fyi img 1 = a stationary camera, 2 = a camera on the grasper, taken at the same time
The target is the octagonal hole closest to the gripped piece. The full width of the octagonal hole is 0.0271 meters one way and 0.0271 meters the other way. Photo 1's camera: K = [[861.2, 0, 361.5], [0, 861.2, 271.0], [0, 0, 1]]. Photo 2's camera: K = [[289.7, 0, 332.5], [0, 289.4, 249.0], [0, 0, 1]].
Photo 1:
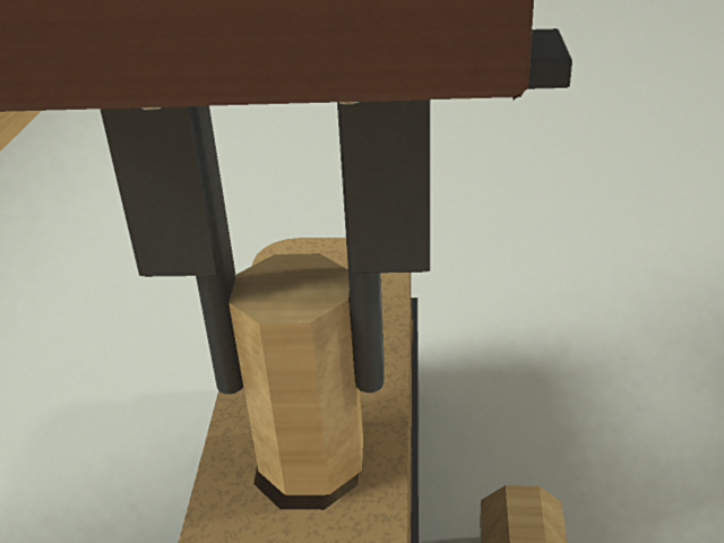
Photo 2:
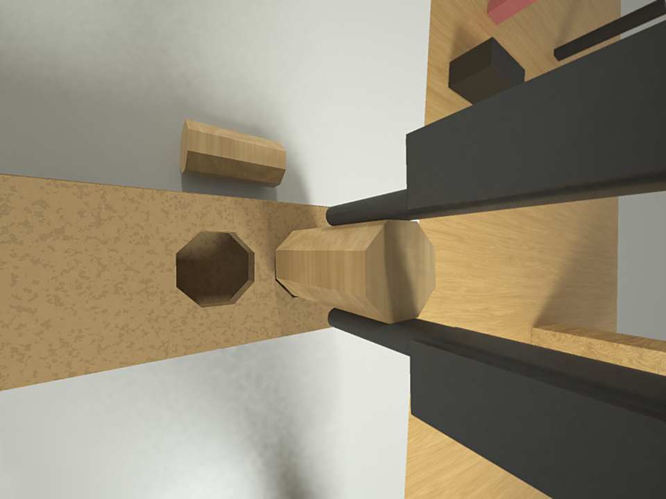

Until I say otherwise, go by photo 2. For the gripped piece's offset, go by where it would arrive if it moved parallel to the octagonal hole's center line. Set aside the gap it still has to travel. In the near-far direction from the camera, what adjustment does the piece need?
Move it farther from the camera.

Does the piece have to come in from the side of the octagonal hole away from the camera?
No

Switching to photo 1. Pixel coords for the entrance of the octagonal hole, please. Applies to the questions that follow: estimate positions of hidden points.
(307, 467)

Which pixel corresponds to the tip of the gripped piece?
(311, 455)

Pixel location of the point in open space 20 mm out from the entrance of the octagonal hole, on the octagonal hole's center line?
(300, 413)

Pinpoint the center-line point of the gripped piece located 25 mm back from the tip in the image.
(303, 383)

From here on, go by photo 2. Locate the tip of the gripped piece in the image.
(305, 262)

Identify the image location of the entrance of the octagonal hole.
(304, 265)

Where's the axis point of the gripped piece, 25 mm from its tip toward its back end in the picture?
(339, 265)

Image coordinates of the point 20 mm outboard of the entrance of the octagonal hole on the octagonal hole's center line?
(330, 267)

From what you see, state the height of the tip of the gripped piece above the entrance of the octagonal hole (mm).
3.5

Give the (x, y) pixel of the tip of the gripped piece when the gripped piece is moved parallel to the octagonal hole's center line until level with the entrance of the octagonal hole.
(301, 262)

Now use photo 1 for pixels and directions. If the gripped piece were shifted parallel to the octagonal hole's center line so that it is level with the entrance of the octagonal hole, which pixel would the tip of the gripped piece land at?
(312, 463)
